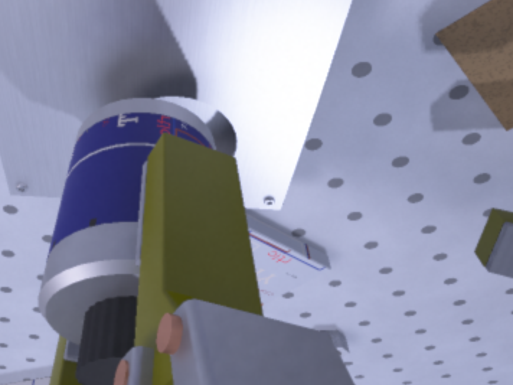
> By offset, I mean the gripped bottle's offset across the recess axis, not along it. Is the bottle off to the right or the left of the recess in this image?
The left
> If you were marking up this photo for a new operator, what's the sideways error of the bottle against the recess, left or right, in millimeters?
Left, 9 mm
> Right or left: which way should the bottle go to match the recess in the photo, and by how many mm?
Right, 9 mm
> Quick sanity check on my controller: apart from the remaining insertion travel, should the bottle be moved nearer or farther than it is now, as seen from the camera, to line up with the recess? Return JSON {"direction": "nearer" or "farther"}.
{"direction": "farther"}
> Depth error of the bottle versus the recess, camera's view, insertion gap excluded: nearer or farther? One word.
nearer
